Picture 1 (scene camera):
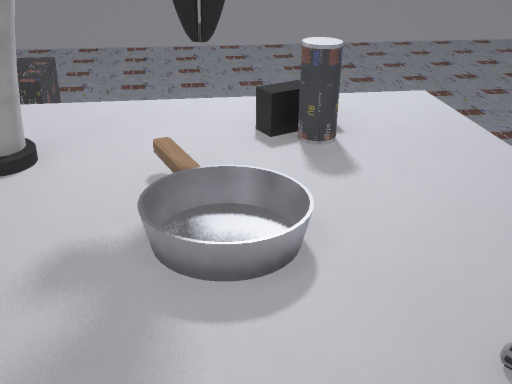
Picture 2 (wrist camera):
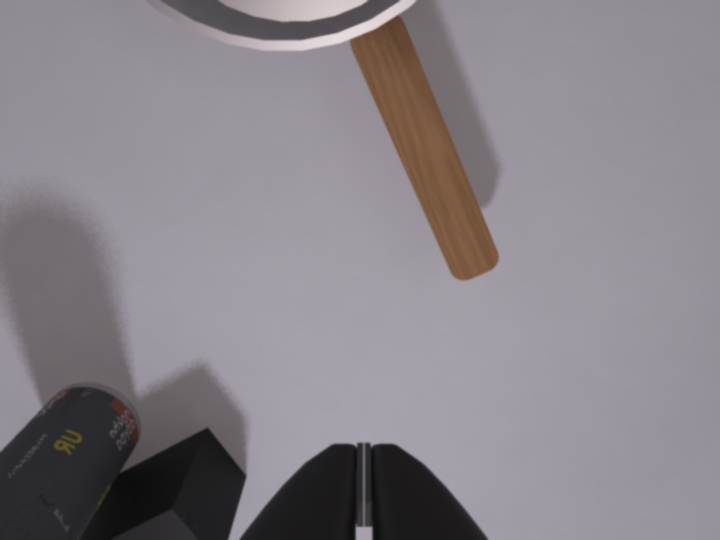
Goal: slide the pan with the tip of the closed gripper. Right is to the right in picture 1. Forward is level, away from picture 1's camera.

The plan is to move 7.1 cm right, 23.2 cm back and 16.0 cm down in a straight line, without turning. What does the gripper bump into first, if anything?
The pan
